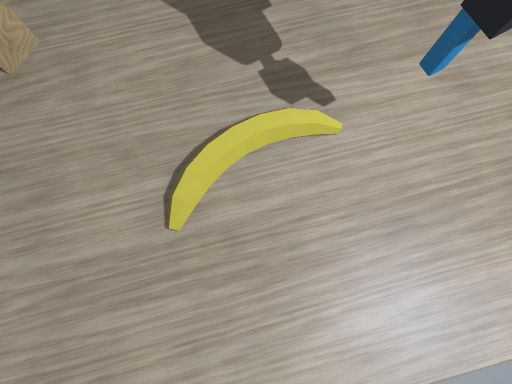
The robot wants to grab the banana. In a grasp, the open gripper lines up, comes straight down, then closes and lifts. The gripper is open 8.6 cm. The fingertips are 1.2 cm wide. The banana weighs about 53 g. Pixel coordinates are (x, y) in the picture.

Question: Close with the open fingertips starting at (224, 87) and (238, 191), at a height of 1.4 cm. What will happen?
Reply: It slips out of the fingers as they lift.
